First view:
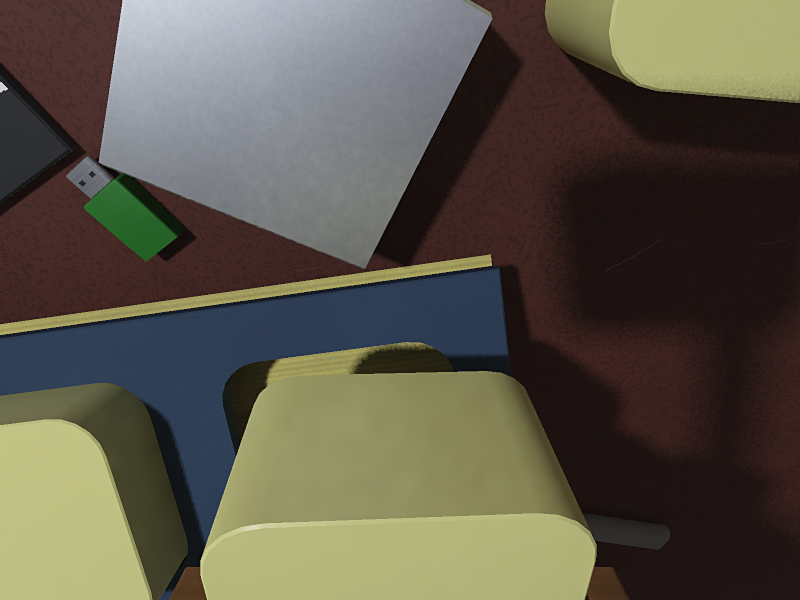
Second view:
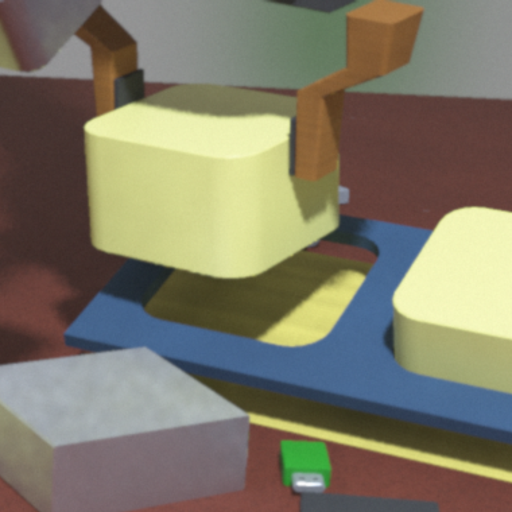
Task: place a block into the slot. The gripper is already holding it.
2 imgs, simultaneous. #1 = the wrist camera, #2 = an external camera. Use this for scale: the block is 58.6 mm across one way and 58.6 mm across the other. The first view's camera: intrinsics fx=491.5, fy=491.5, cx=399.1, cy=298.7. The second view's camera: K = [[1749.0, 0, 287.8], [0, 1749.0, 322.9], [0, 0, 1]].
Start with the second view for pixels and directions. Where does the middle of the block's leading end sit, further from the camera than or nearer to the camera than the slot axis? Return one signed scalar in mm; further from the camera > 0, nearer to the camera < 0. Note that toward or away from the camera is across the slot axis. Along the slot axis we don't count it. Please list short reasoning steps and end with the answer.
The second view: leading end at (216, 232), slot at (261, 276)
The first view: leading end at (393, 478), slot at (350, 459)
Let g be the gap along the axis, d the offset away from the second view's camera, and s the offset to the right in the second view
s ≈ -12.2 mm
In the second view it looks 13.9 mm out along the axis: 0.82 g + 0.57 d + 0.01 s = 13.9
In the first view it looks 10.4 mm across the axis (right is positive): 0.75 d - 0.66 s = 10.4
Solving: g = 14.9 mm, d = 3.1 mm
=> 3.1
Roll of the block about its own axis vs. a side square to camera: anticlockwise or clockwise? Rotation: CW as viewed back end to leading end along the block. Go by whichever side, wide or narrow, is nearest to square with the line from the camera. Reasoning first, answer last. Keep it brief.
Across its leading end, its midline runs from (137, 215) to (300, 250)
Square to the camera, that would run from (117, 236) to (315, 229)
So it's rolled about 35° clockwise
=> clockwise
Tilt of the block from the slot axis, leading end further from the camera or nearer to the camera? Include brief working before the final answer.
If it were straight, the block would be seen about 57° from end-on
It's seen about 69° from end-on
Its back end leans 69 - 57 = 12° further from the camera, so its leading end points nearer to the camera
=> nearer
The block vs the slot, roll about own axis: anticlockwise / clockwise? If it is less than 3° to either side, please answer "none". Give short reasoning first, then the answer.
Across its leading end, its midline runs from (137, 215) to (300, 250)
Matched to the slot, that would run from (129, 220) to (307, 245)
So it's rolled about 9° clockwise
=> clockwise
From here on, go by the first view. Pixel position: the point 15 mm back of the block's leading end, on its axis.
(396, 535)
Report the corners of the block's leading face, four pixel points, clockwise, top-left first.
(246, 375), (535, 368), (506, 557), (277, 567)
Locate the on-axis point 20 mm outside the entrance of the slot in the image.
(339, 509)
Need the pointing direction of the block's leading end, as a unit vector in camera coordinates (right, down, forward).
[-0.05, -0.44, 0.90]
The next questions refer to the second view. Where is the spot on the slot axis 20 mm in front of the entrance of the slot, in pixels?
(257, 220)
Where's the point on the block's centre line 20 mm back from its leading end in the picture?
(214, 168)
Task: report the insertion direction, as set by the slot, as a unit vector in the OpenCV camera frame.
[0.06, 0.81, 0.59]
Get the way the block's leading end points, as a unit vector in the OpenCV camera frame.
[0.02, 0.92, 0.40]
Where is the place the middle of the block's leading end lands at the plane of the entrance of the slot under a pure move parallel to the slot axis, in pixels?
(220, 273)
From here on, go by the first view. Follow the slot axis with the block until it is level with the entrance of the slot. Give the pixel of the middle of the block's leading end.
(395, 443)
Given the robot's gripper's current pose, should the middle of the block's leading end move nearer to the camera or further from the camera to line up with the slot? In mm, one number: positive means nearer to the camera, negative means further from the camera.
-6.3
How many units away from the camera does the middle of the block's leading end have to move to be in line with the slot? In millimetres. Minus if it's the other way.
6.3
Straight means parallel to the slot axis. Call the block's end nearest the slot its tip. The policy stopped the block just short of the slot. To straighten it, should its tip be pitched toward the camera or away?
Its tip should be pitched away from the camera.
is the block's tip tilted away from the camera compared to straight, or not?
no
